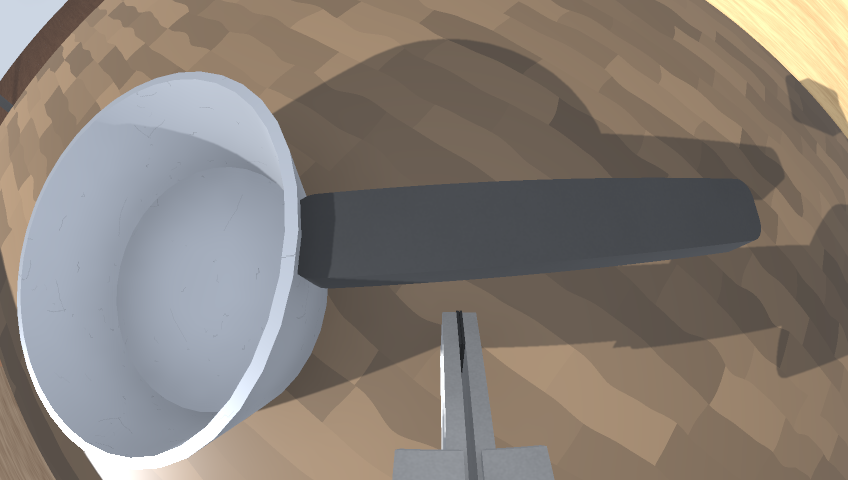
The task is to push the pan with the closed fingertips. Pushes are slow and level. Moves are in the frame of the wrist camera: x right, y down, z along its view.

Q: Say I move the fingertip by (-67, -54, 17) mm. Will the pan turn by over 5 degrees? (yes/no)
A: yes
